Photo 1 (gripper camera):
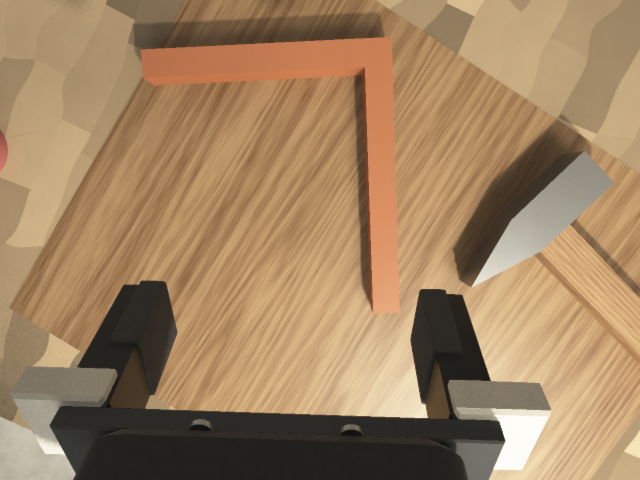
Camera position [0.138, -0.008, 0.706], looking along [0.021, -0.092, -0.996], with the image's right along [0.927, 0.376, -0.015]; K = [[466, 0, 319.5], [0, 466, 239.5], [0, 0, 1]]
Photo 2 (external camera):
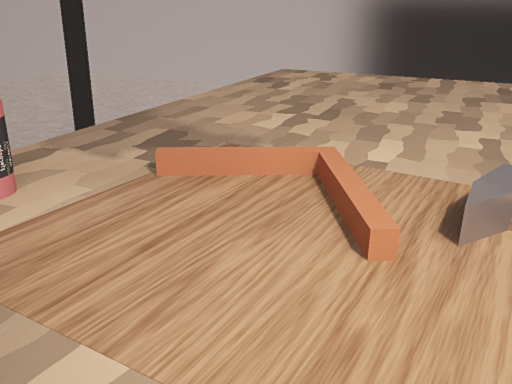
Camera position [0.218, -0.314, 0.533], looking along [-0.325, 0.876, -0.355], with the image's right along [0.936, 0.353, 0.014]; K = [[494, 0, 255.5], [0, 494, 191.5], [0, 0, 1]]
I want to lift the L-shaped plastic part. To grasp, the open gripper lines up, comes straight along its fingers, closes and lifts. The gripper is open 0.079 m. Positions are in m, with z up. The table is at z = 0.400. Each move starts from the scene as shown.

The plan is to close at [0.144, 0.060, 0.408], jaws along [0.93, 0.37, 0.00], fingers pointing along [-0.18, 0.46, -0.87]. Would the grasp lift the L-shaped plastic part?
Yes.

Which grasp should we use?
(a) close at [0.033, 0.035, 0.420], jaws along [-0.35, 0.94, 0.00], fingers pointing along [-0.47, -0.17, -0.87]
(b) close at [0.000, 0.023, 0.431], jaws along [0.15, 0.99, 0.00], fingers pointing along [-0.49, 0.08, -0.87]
(a)

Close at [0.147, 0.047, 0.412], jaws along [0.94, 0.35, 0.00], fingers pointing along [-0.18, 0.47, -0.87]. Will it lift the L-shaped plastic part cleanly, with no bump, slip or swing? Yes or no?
Yes

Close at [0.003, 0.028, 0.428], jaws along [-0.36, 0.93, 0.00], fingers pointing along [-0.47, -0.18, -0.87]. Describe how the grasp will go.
The fingers miss it, and close on air.

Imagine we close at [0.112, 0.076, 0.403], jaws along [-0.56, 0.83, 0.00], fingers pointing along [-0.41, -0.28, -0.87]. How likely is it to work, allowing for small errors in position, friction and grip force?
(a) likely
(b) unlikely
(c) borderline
b

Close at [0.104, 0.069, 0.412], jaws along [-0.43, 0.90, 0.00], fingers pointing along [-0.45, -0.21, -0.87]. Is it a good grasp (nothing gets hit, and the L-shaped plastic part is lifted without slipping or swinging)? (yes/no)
yes
